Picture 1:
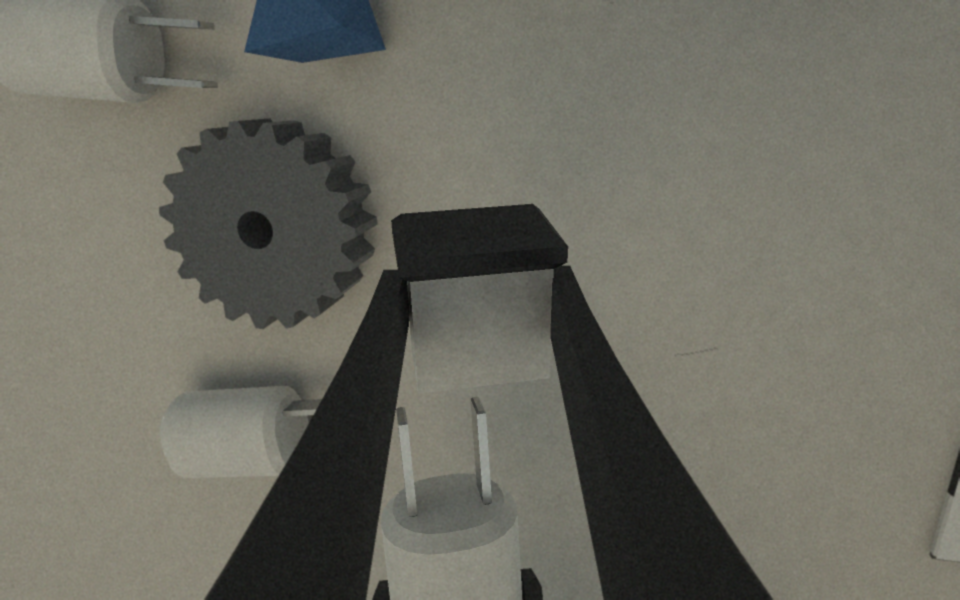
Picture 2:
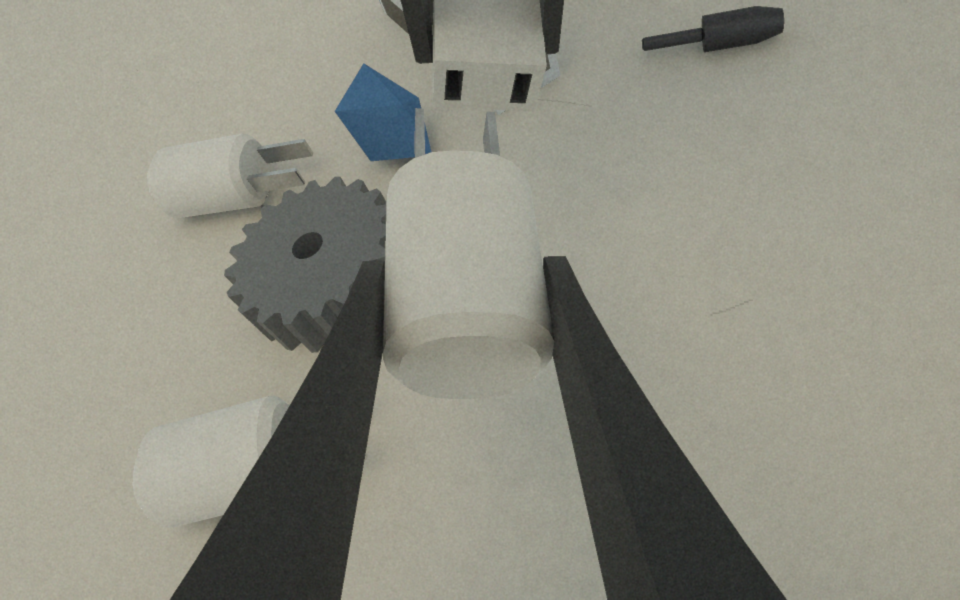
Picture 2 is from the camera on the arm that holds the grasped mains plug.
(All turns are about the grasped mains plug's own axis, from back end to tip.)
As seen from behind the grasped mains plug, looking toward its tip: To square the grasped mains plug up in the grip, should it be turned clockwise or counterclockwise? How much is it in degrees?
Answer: 6° counterclockwise
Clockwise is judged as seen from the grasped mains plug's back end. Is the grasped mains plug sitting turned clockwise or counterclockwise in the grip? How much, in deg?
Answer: 6° clockwise
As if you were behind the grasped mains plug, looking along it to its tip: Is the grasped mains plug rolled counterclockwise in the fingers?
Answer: No
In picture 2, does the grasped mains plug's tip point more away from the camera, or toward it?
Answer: Away
